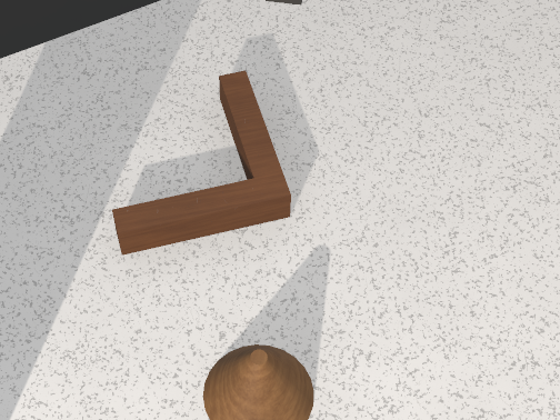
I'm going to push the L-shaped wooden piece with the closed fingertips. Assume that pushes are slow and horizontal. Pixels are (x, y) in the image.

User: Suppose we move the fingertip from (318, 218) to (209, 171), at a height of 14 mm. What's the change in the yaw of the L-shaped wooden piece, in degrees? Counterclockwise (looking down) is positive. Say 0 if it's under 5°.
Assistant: 0
